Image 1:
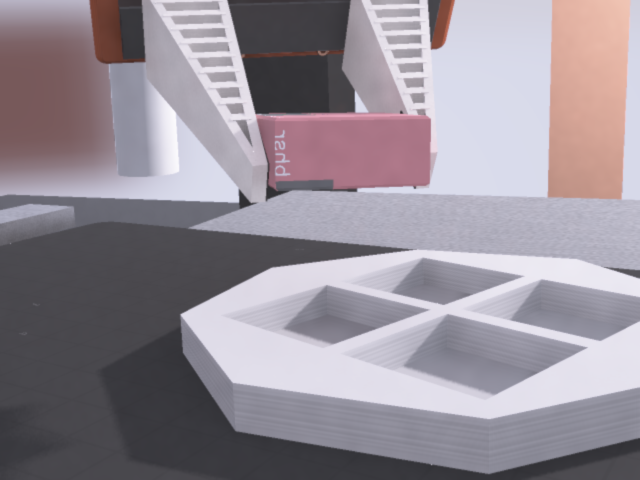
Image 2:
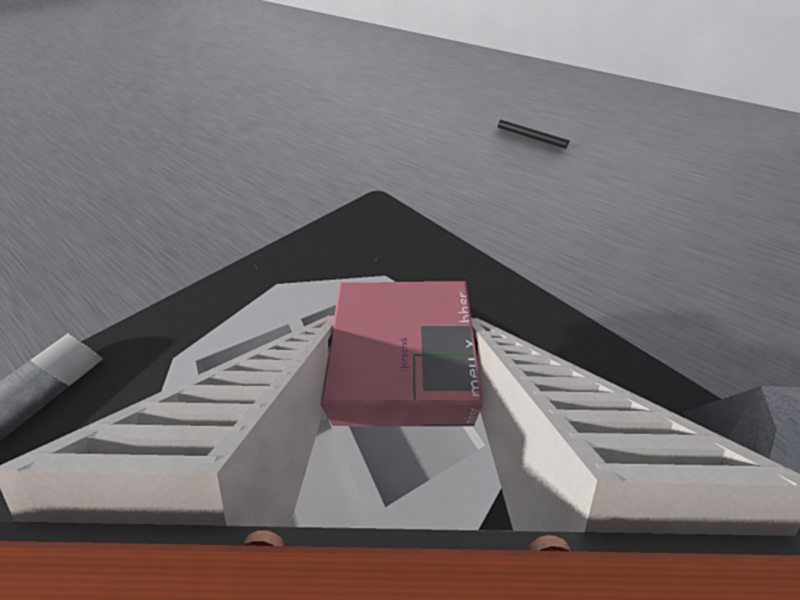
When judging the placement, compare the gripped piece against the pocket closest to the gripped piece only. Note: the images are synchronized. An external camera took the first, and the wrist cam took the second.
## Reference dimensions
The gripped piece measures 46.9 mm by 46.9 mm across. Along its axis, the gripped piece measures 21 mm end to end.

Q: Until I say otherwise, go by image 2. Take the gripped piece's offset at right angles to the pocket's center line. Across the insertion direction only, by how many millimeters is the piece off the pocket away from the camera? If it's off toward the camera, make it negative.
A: +5.7 mm
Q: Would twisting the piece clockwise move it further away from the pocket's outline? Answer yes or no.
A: Yes
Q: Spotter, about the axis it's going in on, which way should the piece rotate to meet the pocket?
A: Counterclockwise
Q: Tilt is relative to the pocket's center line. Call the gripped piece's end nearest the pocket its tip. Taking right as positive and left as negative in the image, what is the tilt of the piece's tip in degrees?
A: 2°
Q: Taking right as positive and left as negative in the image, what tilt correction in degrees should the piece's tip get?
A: -2°
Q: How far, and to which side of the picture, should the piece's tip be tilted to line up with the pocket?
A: 2° to the left
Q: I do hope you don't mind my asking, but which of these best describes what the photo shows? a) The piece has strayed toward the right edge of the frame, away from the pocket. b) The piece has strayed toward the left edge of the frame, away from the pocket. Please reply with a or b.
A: b
